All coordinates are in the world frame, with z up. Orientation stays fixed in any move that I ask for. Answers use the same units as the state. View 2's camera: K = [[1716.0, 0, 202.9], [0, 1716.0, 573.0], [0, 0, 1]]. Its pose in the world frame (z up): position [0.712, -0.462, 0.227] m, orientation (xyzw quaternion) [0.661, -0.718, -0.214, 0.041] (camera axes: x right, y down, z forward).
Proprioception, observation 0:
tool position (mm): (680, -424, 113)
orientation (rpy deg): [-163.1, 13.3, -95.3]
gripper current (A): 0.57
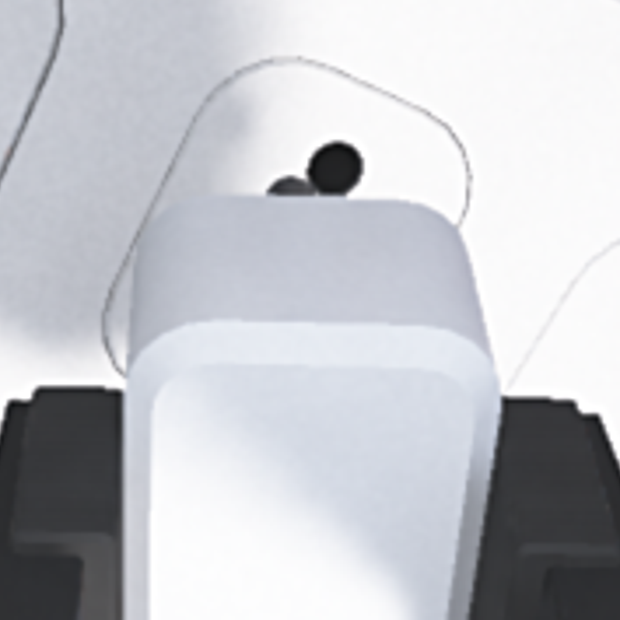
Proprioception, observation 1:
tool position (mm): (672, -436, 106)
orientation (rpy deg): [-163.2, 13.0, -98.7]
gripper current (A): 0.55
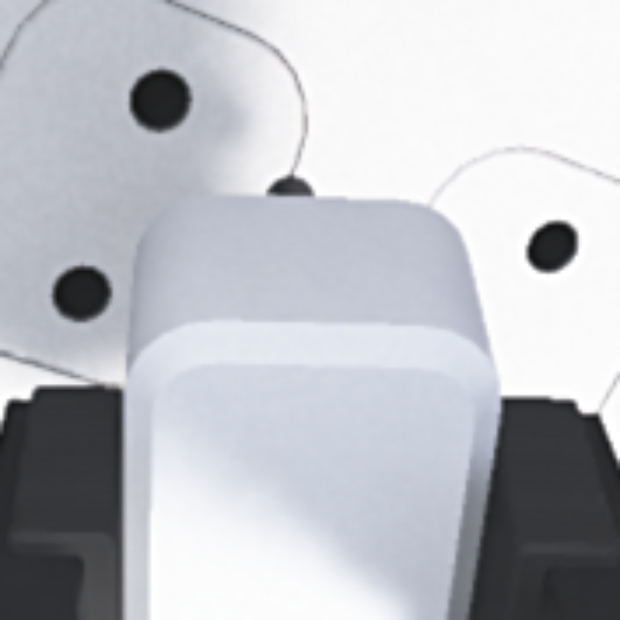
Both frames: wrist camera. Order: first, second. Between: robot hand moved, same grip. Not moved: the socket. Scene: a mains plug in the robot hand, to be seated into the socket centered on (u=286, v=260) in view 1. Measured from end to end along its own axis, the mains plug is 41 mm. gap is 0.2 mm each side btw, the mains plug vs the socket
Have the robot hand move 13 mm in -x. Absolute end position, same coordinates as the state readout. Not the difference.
(659, -436, 106)
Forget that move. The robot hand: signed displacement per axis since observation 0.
(-8, -12, -7)
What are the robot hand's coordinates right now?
(672, -436, 106)
